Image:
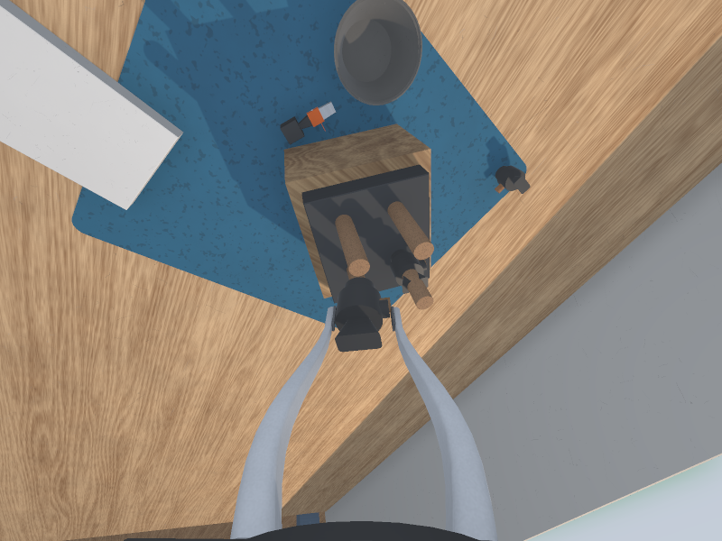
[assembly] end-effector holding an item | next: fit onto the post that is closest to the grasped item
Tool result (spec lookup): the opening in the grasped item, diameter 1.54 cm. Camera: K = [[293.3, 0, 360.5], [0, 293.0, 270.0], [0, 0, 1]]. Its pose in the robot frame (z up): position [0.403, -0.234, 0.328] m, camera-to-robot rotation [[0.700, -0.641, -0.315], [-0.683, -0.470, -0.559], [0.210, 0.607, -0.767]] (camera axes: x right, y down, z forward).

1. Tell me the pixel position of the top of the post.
[359, 267]
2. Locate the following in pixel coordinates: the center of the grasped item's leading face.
[359, 288]
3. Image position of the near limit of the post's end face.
[356, 259]
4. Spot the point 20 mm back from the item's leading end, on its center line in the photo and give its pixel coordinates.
[359, 312]
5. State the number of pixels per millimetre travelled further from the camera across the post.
1.2
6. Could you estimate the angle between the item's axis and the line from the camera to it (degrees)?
41
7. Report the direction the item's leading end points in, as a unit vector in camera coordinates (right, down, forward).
[0.01, -0.61, 0.80]
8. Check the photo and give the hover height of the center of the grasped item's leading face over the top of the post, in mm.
18
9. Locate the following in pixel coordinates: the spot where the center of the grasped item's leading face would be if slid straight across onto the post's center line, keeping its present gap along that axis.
[365, 285]
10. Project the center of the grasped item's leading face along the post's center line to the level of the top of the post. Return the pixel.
[354, 270]
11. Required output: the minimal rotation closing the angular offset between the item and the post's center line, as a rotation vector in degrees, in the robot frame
[10, 8, 0]
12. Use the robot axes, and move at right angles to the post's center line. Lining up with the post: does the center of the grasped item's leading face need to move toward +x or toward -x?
+x
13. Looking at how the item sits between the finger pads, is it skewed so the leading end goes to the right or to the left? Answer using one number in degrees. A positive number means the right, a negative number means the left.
0
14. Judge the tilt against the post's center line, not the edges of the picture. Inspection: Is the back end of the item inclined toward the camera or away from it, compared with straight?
The back end is inclined 4° toward the camera.
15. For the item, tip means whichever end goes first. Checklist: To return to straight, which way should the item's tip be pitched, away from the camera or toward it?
The tip should be pitched 4° toward the camera.
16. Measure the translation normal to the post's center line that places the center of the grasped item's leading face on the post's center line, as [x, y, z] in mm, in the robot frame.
[4.0, -1.2, 0.0]
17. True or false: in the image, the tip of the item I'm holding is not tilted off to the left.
True
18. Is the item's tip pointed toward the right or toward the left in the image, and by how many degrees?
Toward the right, 12°
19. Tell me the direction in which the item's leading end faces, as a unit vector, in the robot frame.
[0.14, -0.17, -0.98]
